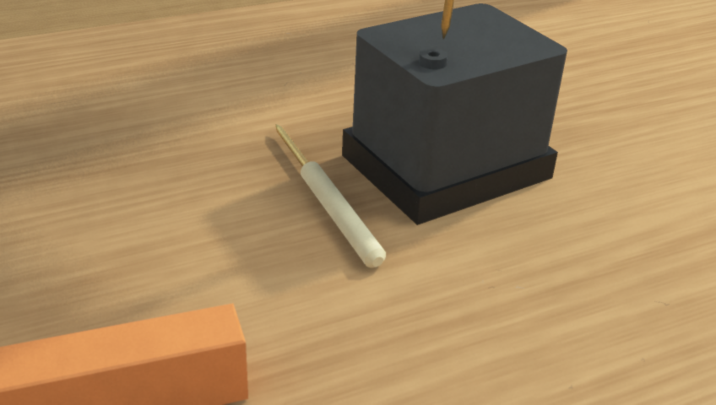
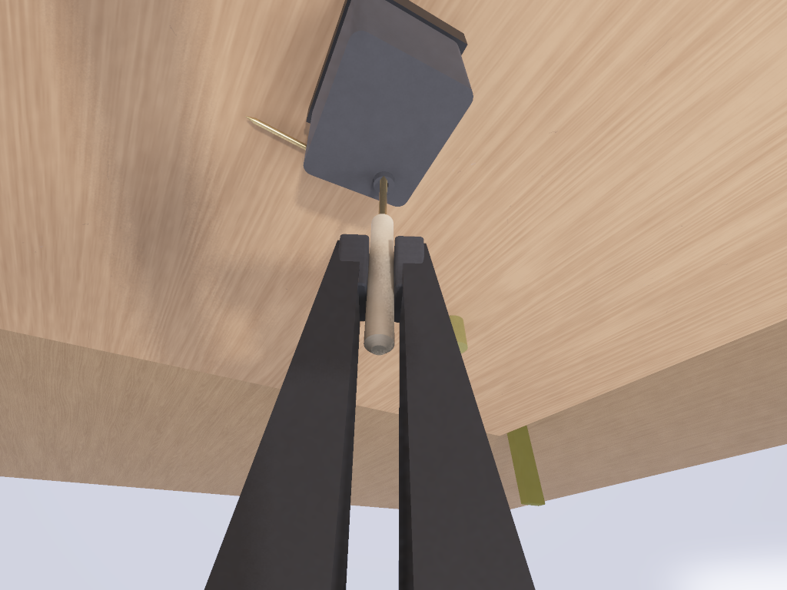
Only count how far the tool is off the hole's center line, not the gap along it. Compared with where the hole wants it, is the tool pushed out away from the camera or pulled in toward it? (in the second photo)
Pulled in
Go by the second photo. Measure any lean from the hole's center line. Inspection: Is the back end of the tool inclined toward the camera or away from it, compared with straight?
The back end is inclined 10° toward the camera.
